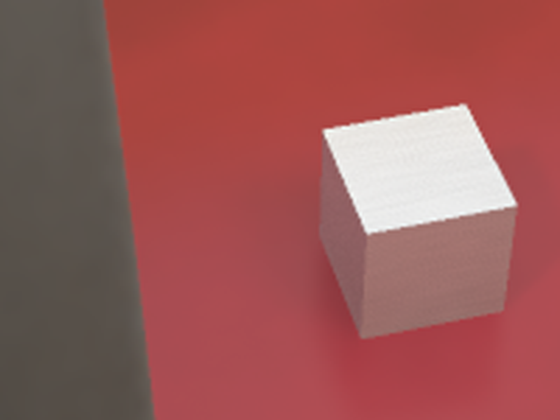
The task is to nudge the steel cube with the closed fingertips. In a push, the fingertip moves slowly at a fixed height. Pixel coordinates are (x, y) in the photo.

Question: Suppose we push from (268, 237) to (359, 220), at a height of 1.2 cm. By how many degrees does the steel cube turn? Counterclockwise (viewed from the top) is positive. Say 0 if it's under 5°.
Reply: -35
